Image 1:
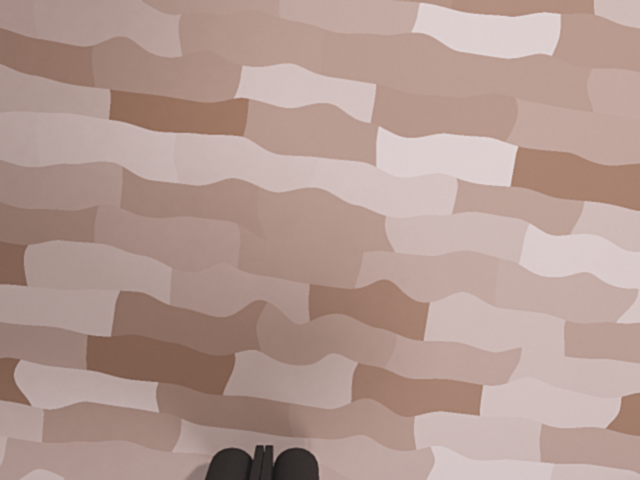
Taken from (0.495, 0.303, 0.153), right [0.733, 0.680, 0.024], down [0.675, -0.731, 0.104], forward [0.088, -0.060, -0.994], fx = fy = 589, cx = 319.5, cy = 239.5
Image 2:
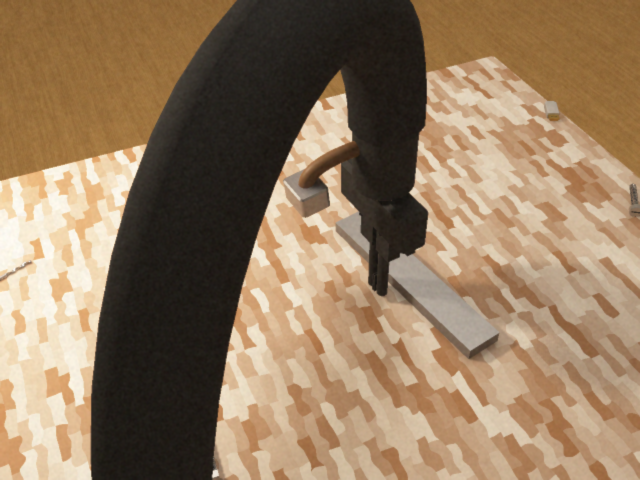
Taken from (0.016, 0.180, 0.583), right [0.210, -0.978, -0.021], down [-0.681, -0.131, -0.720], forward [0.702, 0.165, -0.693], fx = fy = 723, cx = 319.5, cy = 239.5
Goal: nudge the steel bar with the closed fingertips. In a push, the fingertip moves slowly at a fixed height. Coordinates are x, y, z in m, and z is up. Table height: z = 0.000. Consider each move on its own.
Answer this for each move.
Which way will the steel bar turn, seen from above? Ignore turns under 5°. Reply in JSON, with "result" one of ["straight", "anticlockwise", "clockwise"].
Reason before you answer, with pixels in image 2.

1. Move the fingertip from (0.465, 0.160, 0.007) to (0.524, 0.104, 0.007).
Center of mass: (410, 277)
Path: (447, 353) to (507, 316)
Looking along the push, its line passes 0.100 m right of the center of mass.
Pushing on the right turns it counterclockwise.
Answer: {"result": "anticlockwise"}

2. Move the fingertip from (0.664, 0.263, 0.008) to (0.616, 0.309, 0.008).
Center of mass: (410, 277)
Path: (375, 208) to (330, 230)
Looking along the push, its line passes 0.111 m right of the center of mass.
Pushing on the right turns it counterclockwise.
Answer: {"result": "anticlockwise"}

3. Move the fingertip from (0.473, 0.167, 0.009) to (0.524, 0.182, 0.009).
Center of mass: (410, 277)
Path: (441, 344) to (431, 304)
Looking along the push, its line passes 0.015 m right of the center of mass.
Pushing on the right turns it counterclockwise.
Answer: {"result": "anticlockwise"}

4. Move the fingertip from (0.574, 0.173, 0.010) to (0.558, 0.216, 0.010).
Center of mass: (410, 277)
Path: (444, 270) to (403, 275)
Looking along the push, its line passes 0.001 m right of the center of mass.
That leaves almost no lever to turn it.
Answer: {"result": "straight"}
